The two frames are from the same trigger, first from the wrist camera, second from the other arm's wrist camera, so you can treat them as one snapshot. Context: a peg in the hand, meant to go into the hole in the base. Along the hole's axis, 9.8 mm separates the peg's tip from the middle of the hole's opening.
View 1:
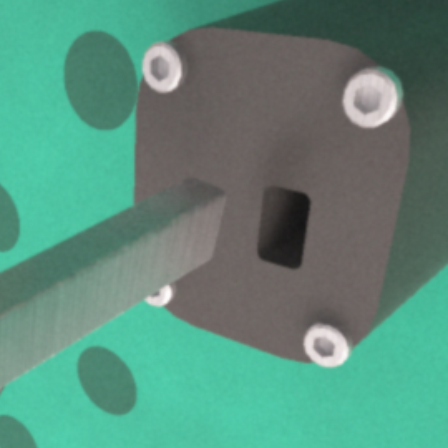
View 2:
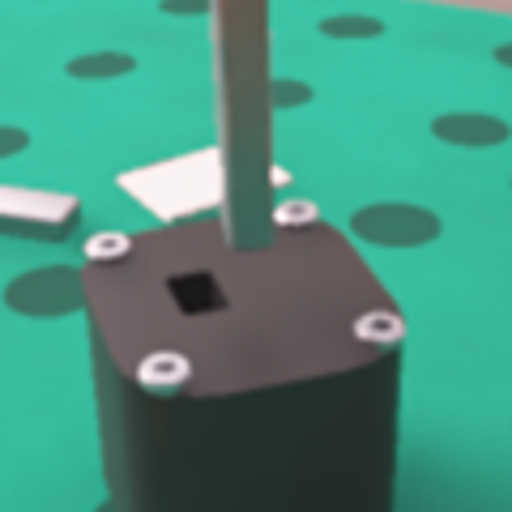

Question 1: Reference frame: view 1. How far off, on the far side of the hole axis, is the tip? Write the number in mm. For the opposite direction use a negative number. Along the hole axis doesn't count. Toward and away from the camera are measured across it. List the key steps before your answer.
View 1: tip at (202, 217), hole at (282, 228)
View 2: tip at (247, 234), hole at (196, 292)
Let g be the gap along the axis, d the offset away from view 1's camera, and s the offset downward in view 1
s ≈ -6.9 mm
In view 1 it looks 7.8 mm out along the axis: 0.56 g + 0.82 d + 0.04 s = 7.8
In view 2 it looks 7.6 mm out along the axis: 0.85 g + 0.43 d + 0.31 s = 7.6
Solving: g = 9.9 mm, d = 3.1 mm
Answer: +3.1
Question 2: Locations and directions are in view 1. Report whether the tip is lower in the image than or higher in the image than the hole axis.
Higher
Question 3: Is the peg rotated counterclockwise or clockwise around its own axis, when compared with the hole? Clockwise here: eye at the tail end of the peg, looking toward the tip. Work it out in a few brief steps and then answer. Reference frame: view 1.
Across its tip, its midline runs from (187, 210) to (217, 224)
Matched to the hole, that would run from (187, 213) to (217, 221)
So it's rolled about 9° clockwise
Answer: Clockwise
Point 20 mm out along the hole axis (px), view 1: (201, 280)
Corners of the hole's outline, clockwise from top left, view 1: (264, 183), (312, 194), (300, 271), (255, 258)
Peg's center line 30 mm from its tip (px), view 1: (52, 300)
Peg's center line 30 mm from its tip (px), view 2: (240, 29)
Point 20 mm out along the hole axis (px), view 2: (189, 166)
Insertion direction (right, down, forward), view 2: [0.09, 0.80, 0.59]
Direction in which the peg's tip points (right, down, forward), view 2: [0.09, 0.80, 0.59]
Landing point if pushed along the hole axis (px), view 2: (249, 295)
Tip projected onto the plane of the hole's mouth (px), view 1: (241, 195)
